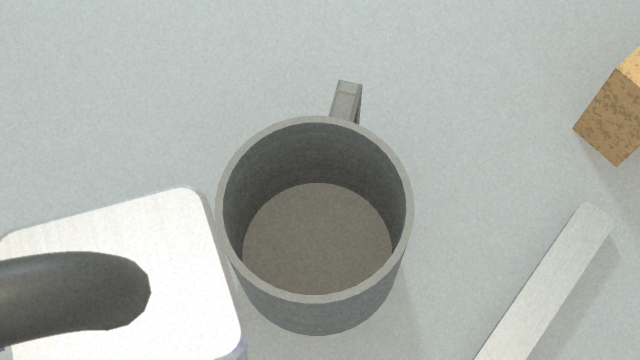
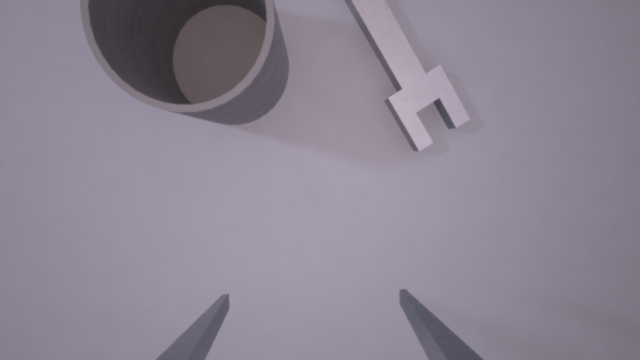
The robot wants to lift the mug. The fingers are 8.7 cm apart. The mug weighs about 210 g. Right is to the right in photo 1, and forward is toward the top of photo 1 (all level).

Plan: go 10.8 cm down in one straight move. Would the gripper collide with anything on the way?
Yes.
